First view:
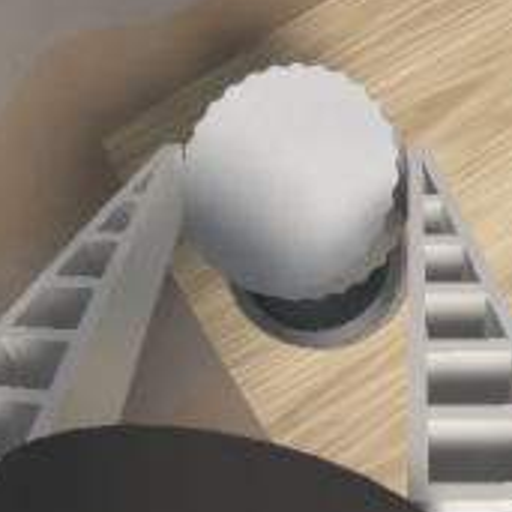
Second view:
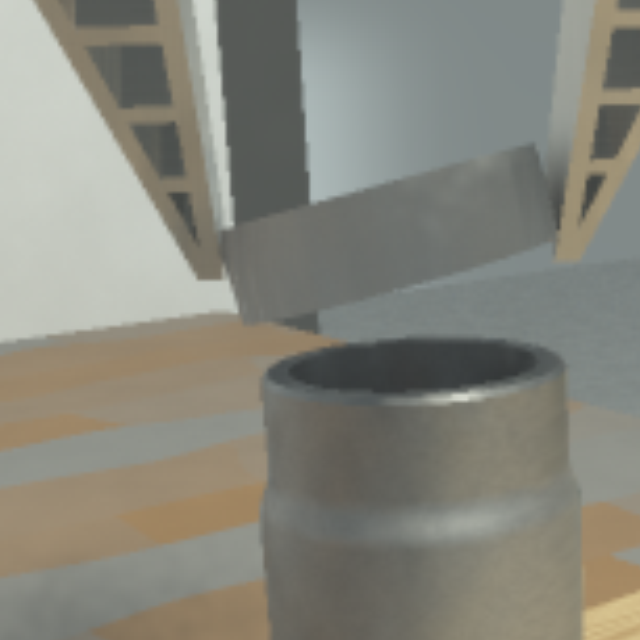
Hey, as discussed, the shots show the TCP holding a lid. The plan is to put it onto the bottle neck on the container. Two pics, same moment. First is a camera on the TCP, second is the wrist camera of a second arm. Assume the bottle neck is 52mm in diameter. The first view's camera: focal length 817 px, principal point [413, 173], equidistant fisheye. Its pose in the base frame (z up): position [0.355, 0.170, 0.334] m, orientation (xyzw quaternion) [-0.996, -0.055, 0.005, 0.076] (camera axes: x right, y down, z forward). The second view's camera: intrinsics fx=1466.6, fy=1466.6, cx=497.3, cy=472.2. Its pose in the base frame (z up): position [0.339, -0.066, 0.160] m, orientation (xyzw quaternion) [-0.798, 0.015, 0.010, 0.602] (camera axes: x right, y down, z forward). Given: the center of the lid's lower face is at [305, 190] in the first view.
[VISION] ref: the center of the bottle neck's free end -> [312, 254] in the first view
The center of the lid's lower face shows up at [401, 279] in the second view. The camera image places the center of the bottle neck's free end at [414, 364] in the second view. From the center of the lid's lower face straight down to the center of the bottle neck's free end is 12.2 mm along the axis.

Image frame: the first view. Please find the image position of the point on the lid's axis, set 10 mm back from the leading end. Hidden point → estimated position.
[292, 181]

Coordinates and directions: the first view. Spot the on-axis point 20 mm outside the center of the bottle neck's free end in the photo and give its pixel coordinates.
[303, 250]

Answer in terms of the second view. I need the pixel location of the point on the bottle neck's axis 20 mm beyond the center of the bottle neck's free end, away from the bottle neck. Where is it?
[408, 246]

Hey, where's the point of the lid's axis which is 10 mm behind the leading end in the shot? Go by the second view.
[386, 224]

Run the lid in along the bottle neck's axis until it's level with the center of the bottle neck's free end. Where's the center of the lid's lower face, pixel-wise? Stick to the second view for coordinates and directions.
[405, 346]

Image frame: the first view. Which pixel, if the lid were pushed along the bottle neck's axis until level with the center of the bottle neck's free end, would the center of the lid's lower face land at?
[311, 196]

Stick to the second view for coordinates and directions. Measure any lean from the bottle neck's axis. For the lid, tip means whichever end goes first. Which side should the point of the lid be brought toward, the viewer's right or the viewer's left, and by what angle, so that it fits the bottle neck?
The viewer's left, 13°

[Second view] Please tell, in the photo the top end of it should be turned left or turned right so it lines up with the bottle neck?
right

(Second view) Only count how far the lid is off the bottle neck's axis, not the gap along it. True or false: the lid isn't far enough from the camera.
False

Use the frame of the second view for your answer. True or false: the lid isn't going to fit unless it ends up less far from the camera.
True

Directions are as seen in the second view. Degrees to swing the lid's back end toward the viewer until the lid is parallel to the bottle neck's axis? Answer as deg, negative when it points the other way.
5

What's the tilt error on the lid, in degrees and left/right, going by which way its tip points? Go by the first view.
13° right

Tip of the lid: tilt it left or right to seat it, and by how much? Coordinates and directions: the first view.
Left by 13°
